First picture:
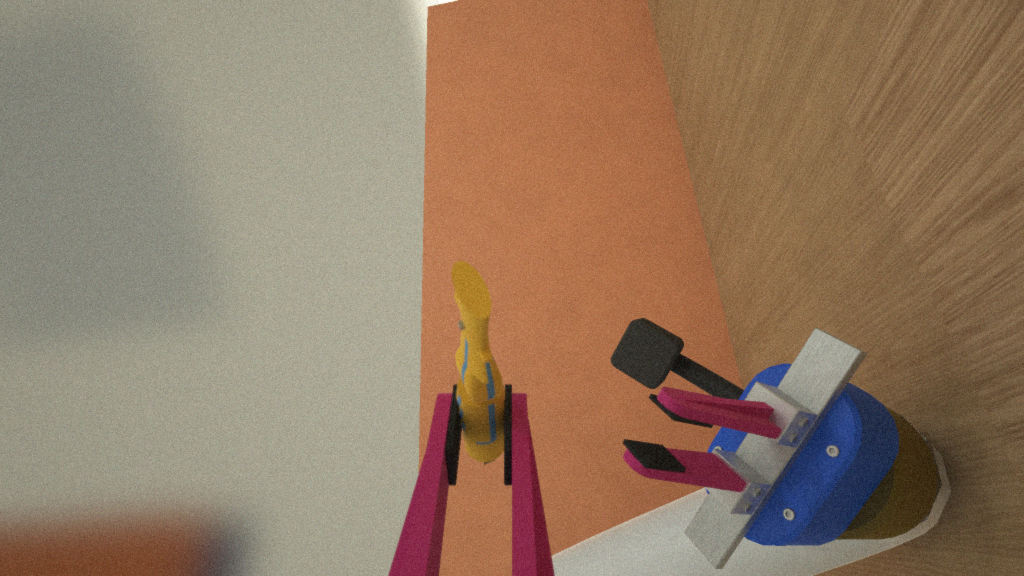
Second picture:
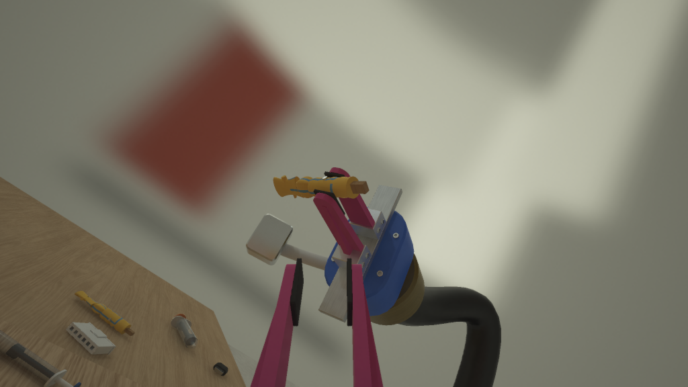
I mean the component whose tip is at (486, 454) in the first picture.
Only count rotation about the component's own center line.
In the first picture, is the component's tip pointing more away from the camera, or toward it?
Away
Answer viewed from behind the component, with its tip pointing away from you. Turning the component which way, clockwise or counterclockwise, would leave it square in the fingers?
Clockwise
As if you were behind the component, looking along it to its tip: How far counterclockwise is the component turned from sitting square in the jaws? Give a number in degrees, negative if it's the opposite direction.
22
